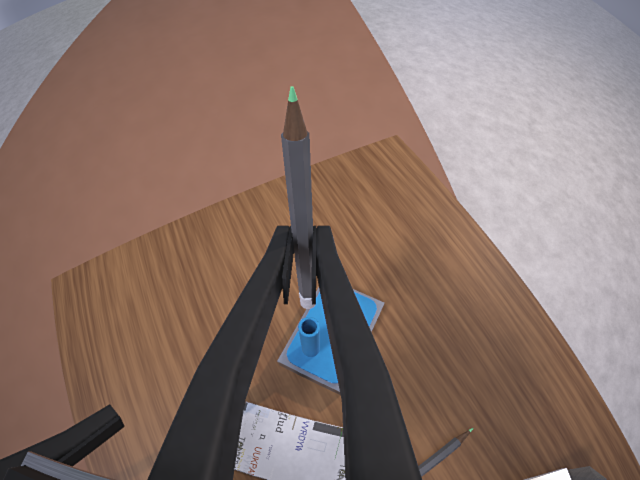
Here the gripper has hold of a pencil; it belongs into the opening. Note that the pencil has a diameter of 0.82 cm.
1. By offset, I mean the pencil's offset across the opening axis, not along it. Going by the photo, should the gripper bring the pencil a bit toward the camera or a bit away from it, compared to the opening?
A bit toward the camera, 4.5 mm.

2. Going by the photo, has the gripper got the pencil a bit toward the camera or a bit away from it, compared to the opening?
A bit away from the camera, 4.5 mm.

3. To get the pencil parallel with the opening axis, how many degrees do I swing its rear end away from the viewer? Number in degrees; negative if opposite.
-4

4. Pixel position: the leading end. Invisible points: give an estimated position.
[308, 302]

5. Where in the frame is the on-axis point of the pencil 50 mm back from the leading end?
[303, 247]

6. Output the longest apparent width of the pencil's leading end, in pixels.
12 px

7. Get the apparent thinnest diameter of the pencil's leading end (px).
10 px

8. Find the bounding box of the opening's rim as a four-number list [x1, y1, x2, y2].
[301, 319, 316, 334]

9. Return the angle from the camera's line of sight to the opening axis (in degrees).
19°

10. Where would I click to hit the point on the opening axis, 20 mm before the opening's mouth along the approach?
[307, 314]

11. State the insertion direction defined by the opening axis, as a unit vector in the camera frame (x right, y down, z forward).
[0.00, 0.54, 0.84]

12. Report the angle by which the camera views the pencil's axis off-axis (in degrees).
27°

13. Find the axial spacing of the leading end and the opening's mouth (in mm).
25.7 mm

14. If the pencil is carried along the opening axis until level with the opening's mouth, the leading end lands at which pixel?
[309, 319]
